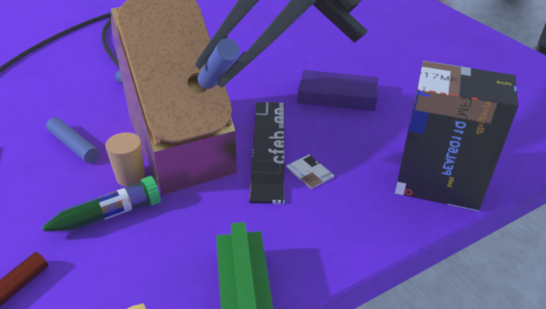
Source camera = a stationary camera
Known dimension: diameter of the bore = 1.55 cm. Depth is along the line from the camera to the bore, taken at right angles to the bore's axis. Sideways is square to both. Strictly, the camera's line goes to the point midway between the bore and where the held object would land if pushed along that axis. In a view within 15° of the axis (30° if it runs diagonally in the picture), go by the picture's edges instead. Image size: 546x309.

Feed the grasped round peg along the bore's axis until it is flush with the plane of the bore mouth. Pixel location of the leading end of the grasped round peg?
(205, 84)
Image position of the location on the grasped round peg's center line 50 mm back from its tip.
(224, 55)
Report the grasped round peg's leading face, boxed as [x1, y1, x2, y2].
[197, 70, 217, 88]
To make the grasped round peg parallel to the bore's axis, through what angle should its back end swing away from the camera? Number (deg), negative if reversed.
1
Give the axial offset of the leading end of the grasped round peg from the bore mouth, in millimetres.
11.0 mm
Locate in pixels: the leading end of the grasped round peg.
(207, 79)
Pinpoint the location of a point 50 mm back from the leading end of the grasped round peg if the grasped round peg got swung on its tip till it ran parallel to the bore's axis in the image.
(220, 52)
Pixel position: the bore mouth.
(198, 82)
